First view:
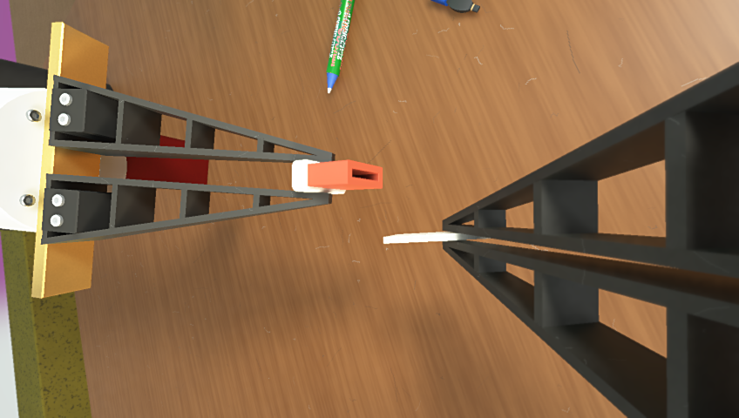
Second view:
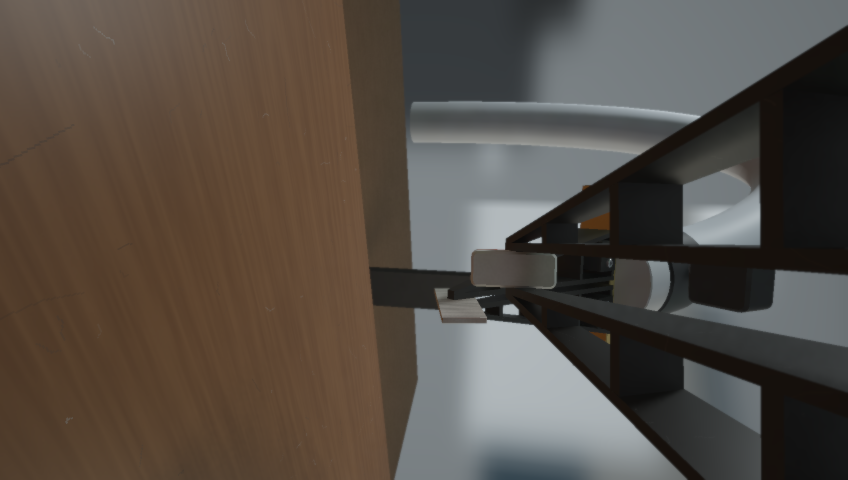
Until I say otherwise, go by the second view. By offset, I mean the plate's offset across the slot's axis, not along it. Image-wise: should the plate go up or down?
Up
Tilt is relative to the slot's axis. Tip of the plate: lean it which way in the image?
Left
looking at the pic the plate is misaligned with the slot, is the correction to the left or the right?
to the right
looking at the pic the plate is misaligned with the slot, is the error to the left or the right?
to the left
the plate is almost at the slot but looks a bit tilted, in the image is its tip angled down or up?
its tip is angled down.
